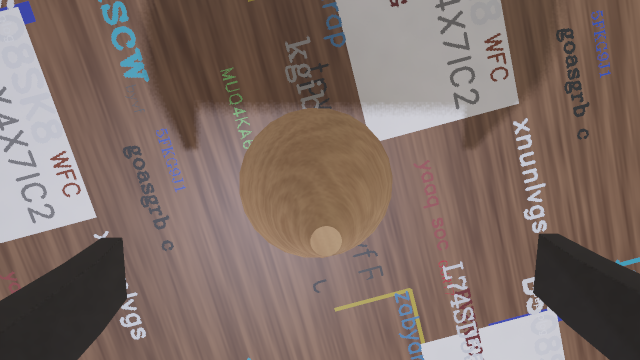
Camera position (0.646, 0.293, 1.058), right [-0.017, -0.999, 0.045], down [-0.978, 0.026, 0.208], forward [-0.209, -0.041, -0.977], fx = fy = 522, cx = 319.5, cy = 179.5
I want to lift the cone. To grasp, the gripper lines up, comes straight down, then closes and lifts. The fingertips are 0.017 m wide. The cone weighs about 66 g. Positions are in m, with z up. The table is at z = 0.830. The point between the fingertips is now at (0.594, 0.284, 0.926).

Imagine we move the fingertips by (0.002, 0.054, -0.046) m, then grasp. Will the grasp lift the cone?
No

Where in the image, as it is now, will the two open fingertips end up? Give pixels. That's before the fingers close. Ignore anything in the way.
(7, 217) and (326, 215)
